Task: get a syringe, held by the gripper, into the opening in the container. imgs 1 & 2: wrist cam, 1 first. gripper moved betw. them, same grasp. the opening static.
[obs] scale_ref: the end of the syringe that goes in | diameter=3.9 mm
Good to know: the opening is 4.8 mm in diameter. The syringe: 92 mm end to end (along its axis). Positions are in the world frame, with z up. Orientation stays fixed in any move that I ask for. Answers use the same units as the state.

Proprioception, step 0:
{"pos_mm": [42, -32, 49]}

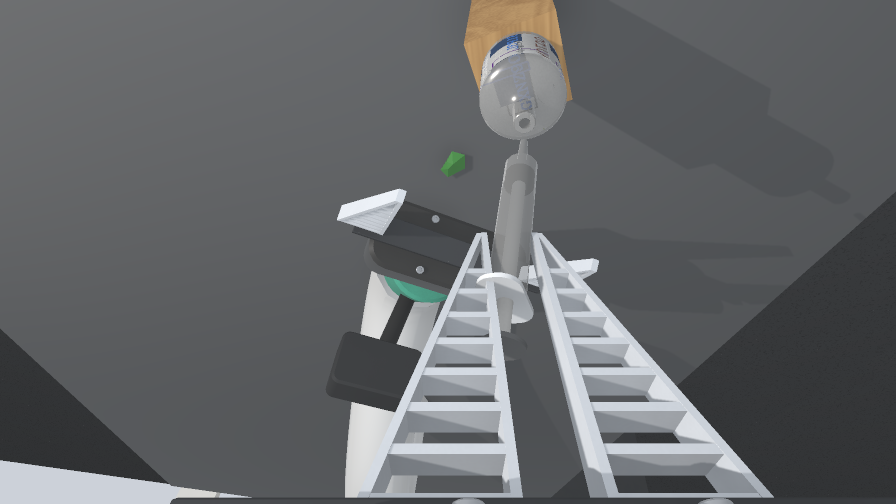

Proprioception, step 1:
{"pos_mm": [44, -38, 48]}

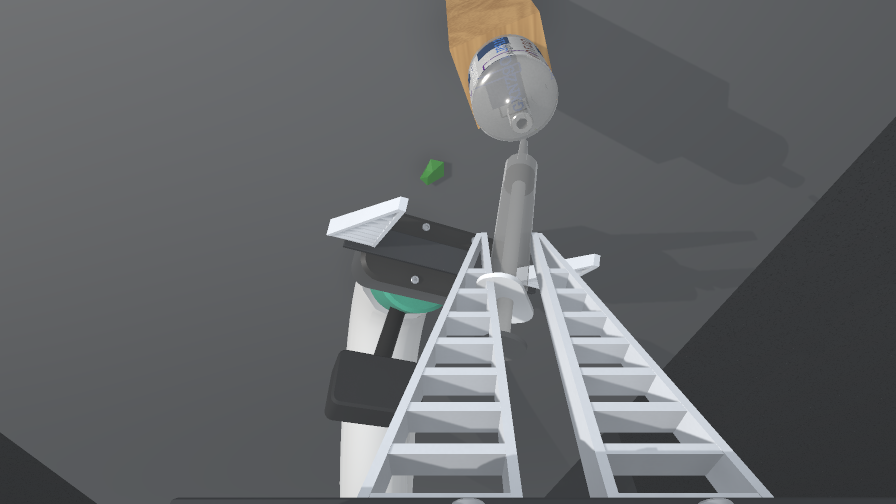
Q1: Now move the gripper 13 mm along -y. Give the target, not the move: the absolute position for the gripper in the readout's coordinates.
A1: [44, -51, 48]
